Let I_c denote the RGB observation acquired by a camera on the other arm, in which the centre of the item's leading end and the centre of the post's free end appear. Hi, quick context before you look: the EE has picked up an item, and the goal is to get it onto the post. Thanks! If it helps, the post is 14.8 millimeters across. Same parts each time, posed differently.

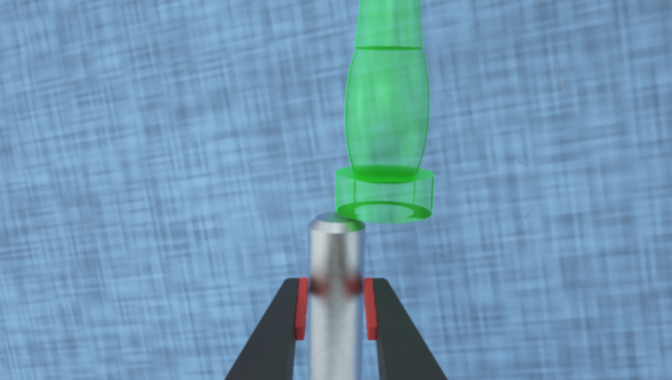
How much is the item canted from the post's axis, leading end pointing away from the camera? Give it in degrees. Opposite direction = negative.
0.0

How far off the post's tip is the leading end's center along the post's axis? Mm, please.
0.2 mm

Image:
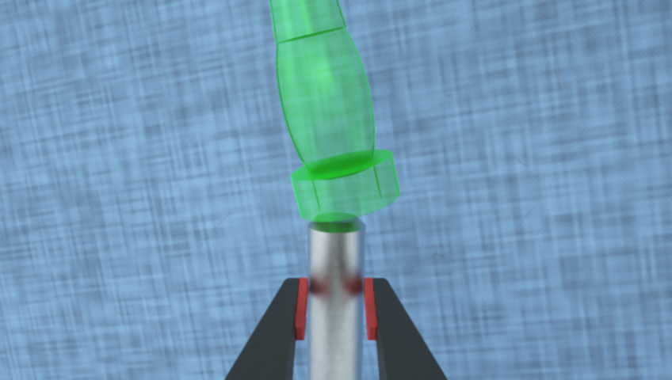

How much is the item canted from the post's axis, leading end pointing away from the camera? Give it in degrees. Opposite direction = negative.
3.1

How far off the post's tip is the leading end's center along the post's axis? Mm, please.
3.6 mm

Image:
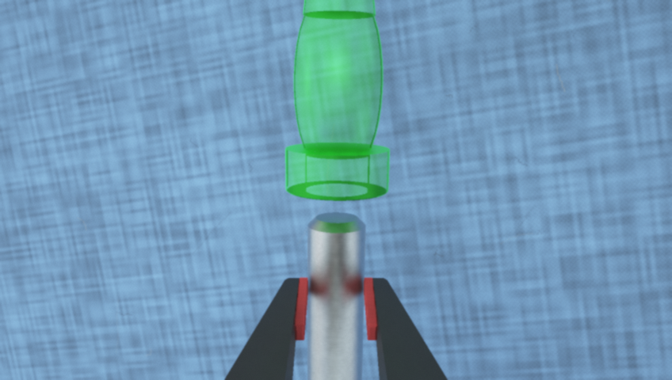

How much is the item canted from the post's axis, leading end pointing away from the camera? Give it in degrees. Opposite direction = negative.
0.0

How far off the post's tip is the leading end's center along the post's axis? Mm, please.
7.2 mm

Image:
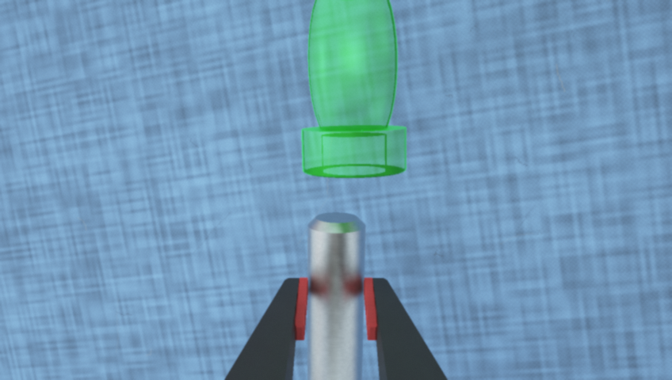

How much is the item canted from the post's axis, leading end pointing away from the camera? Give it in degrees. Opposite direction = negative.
-1.5

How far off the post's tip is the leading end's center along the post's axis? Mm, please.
12.2 mm

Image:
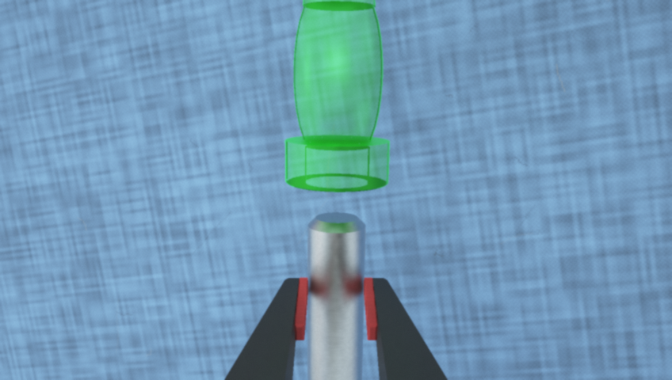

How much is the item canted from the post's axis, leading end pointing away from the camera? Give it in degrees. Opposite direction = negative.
-0.1

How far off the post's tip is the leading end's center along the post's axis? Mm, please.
9.2 mm

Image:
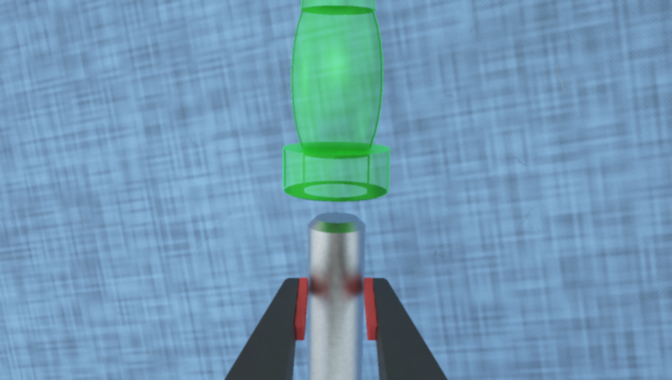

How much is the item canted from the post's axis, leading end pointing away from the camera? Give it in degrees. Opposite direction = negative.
0.0

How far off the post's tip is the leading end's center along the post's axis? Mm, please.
7.8 mm

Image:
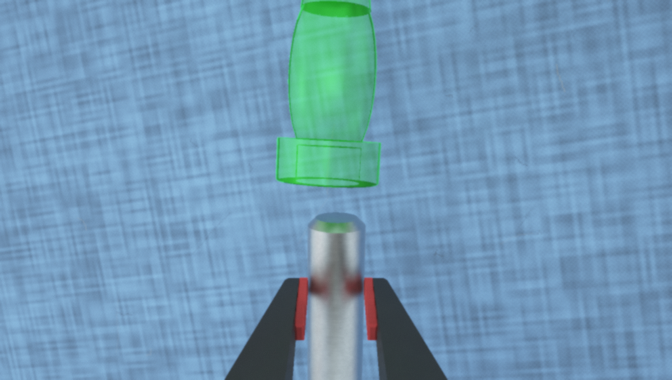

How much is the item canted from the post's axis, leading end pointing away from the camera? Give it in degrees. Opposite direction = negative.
-5.4

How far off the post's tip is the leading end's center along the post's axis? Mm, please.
9.1 mm
